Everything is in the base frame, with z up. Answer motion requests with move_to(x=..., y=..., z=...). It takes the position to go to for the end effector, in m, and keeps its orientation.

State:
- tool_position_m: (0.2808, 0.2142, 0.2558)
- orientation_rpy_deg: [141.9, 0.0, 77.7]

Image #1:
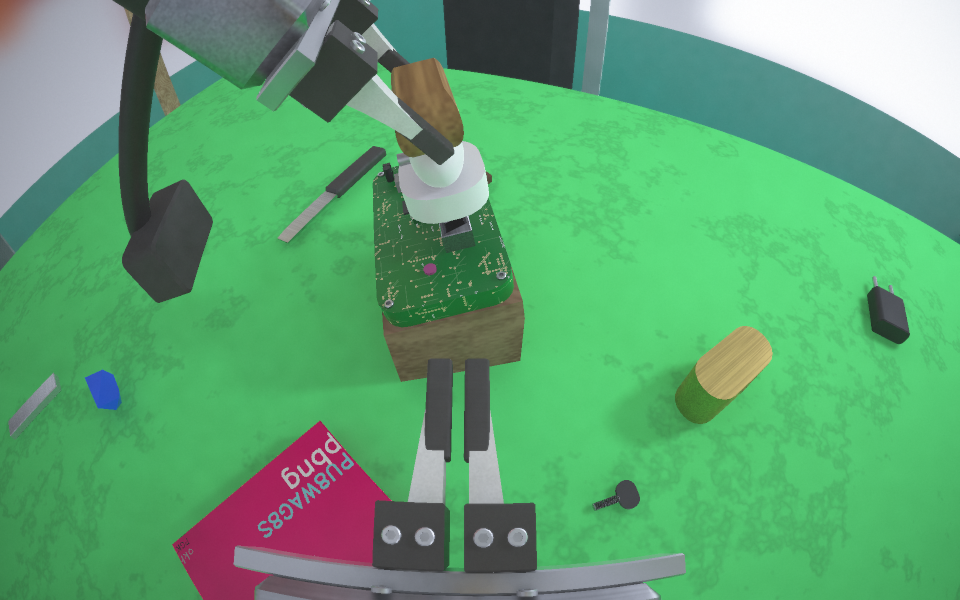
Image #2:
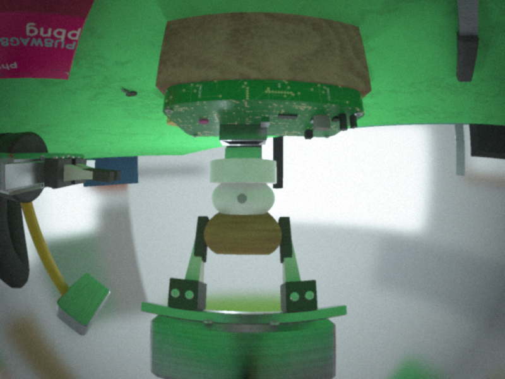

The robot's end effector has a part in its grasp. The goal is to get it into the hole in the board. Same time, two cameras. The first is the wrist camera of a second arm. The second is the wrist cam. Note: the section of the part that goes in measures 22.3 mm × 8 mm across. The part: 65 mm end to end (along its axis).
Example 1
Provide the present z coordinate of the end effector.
0.2558

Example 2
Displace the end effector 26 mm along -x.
move_to(x=0.2548, y=0.2142, z=0.2558)
